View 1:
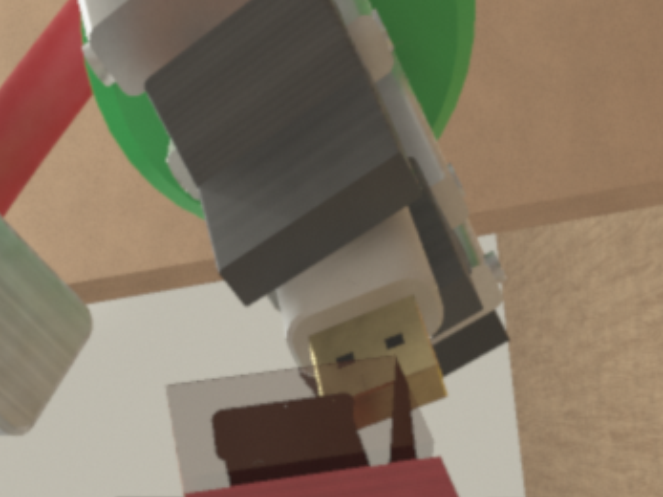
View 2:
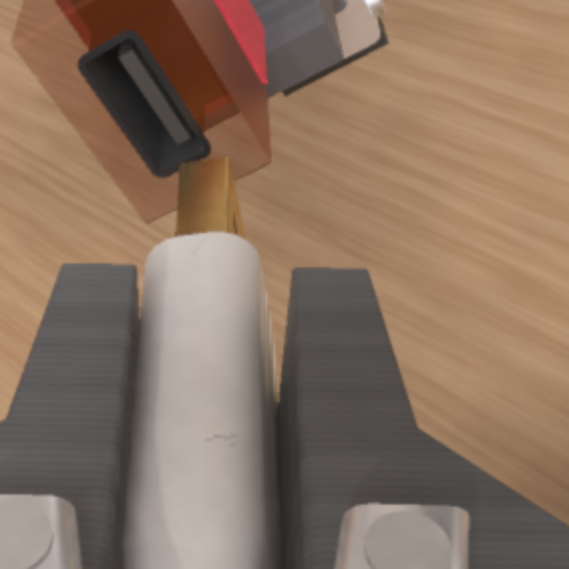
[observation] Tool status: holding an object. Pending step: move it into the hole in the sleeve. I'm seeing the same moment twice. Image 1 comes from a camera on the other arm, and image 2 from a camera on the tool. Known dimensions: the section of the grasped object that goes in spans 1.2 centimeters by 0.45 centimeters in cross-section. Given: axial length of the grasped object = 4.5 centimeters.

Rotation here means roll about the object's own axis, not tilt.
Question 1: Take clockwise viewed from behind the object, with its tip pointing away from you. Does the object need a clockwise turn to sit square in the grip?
Yes
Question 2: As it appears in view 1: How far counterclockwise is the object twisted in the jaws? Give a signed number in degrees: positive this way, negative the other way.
-11
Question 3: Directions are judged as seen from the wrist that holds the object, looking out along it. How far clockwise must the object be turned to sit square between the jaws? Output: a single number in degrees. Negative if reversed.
11
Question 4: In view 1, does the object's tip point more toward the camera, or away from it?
Toward
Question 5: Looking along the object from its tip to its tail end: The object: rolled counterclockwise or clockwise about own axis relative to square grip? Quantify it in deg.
11 degrees clockwise
